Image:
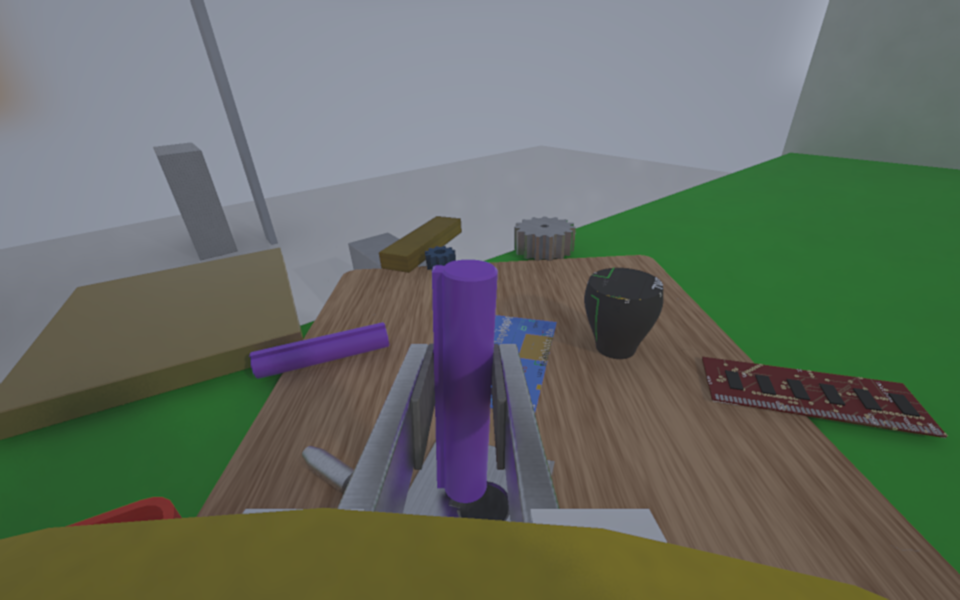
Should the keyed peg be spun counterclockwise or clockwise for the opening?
Clockwise

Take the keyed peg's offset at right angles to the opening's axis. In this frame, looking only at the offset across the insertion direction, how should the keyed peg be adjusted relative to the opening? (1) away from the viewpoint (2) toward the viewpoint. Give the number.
2

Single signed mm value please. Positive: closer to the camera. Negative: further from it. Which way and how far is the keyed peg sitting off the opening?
-5.9

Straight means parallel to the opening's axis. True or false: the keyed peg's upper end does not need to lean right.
true

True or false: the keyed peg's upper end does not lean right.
false

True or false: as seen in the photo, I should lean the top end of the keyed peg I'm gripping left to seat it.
True

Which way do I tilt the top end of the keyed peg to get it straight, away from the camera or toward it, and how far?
Toward the camera, 3 degrees

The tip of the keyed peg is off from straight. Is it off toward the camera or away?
toward

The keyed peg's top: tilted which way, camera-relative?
Away from the camera.

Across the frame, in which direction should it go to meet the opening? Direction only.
right

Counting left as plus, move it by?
-5.4 mm

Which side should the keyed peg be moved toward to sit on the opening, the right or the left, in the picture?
right
